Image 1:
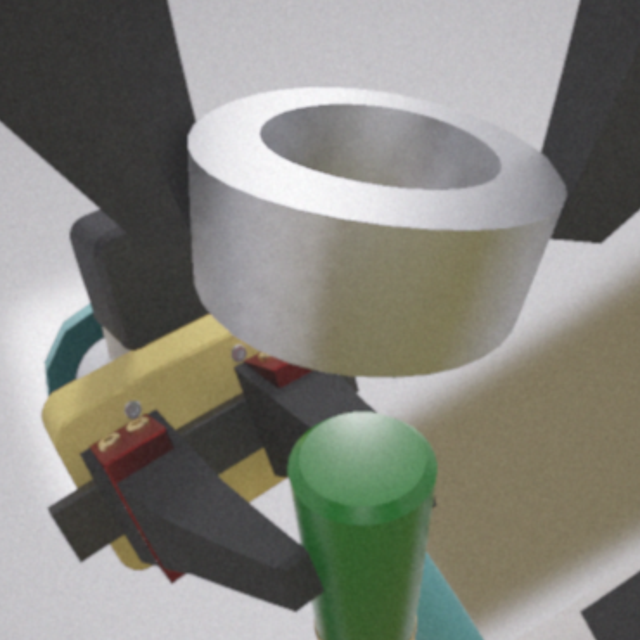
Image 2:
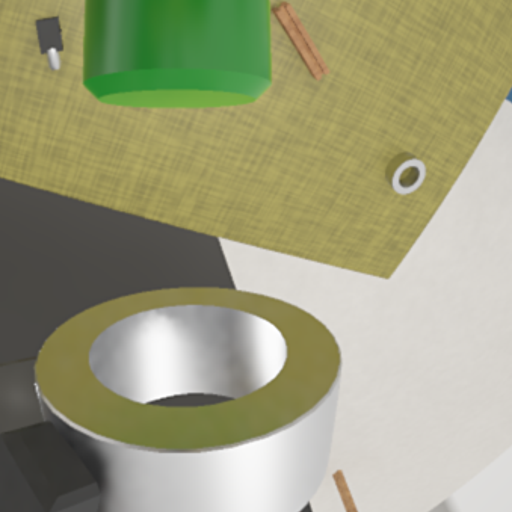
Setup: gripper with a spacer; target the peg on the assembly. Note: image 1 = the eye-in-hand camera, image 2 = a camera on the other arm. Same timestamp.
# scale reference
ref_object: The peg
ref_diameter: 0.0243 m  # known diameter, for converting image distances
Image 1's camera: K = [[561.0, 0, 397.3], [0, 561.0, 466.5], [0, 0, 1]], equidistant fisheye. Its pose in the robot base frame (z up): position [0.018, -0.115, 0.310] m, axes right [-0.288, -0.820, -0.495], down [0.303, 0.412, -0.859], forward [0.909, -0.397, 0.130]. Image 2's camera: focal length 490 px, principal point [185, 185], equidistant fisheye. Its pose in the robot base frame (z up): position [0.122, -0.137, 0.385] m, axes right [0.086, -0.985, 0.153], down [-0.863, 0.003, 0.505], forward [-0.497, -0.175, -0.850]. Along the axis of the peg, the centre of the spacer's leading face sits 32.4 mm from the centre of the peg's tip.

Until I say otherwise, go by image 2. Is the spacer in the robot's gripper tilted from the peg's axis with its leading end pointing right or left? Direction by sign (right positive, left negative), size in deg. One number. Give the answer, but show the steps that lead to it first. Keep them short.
Leading end at [187, 347]
10 mm back along its center line: [190, 406]
If it were straight, that would be at [187, 412]
The difference has a component of 3.0 px right
At about 7.12 px/mm, that's 3.0 / 7.12 = 0.4 mm
Its back end leans asin(0.4 / 10) = 2° that way, so its leading end points left
Answer: -2
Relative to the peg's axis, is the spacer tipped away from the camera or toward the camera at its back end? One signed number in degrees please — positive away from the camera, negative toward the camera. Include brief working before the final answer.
Leading end at [187, 347]
10 mm back along its center line: [190, 406]
If it were straight, that would be at [187, 412]
The difference has a component of 5.0 px away from the camera
At about 3.39 px/mm, that's 5.0 / 3.39 = 1.5 mm
Its back end leans asin(1.5 / 10) = 9° that way, so its leading end points toward the camera
Answer: 9
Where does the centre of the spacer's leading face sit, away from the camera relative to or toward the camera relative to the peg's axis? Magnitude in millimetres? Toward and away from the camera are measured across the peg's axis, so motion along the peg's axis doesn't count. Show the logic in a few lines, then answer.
Image 2: leading end at [187, 347], peg at [177, 100]
Image 1: leading end at [360, 265], peg at [362, 455]
Let g be the gap along the axis, d the offset away from image 2's camera, and s the offset to the right in image 2
s ≈ 1.3 mm
In image 2 it looks 32.0 mm out along the axis: 0.99 g + 0.11 d = 32.0
In image 1 it looks -0.2 mm across the axis (right is positive): 0.66 d + 0.75 s = -0.2
Solving: g = 32.5 mm, d = -1.8 mm
Answer: toward, 1.8 mm
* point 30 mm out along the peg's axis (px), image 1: [361, 291]
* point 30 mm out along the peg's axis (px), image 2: [177, 326]
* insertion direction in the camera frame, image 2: [0.00, -1.00, -0.06]
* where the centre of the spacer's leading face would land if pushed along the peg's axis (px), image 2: [187, 98]
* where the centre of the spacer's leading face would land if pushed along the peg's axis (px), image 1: [361, 446]
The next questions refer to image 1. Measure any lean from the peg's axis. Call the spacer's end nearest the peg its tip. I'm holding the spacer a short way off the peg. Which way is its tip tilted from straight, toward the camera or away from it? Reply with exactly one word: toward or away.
away
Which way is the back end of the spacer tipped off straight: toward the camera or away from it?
The back end is tipped toward the camera.
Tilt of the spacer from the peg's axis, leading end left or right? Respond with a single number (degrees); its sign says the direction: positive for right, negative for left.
-7
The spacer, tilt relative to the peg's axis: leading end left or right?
left
